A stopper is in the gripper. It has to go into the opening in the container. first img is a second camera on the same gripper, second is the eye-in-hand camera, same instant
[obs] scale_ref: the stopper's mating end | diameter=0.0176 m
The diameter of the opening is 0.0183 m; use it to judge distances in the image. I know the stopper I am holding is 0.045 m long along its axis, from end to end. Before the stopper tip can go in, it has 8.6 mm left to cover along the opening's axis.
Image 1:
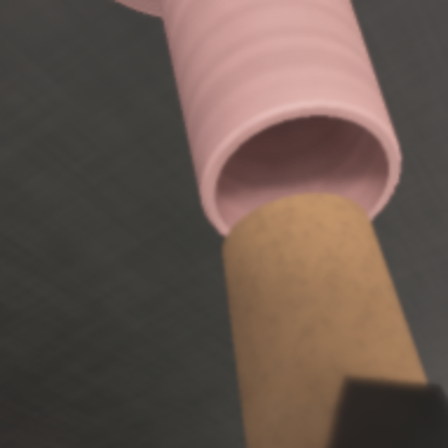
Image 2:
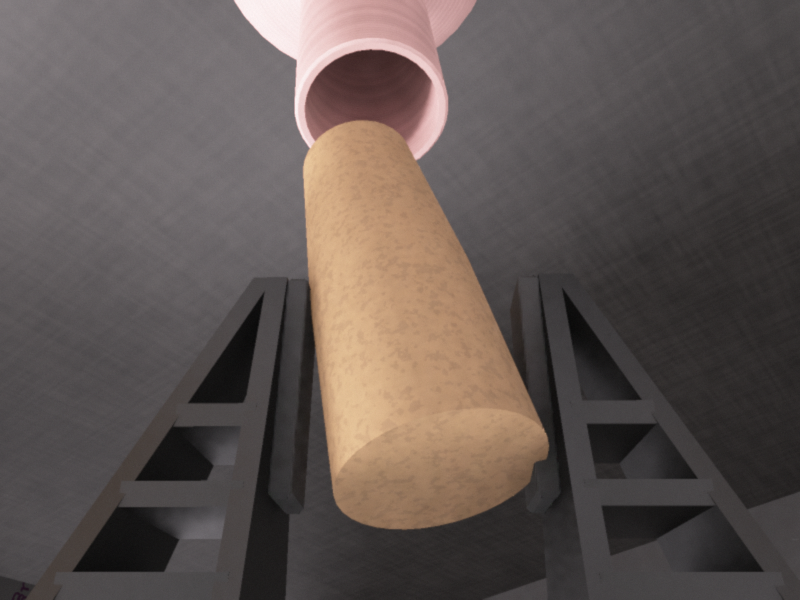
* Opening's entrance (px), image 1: (303, 188)
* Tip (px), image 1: (297, 240)
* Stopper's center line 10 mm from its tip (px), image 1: (319, 335)
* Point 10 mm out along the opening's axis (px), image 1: (324, 267)
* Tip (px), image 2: (358, 169)
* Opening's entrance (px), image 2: (372, 113)
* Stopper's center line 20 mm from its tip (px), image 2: (387, 272)
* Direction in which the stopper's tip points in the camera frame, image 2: [-0.20, -0.70, 0.68]
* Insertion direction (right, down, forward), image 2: [-0.08, -0.73, 0.68]
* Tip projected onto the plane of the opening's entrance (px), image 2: (356, 132)
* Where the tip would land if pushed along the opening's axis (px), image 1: (279, 171)
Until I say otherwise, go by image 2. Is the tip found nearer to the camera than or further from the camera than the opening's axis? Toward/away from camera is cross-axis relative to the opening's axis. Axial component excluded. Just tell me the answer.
Further
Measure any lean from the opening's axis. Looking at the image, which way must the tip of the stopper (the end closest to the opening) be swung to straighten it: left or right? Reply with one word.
right
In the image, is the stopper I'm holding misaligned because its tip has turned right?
No
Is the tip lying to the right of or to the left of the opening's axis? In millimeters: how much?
2.4 mm left
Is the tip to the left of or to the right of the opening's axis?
Left
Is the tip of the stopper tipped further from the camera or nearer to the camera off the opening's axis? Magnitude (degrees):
1.0° further
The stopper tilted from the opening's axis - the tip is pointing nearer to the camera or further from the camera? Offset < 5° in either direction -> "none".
none
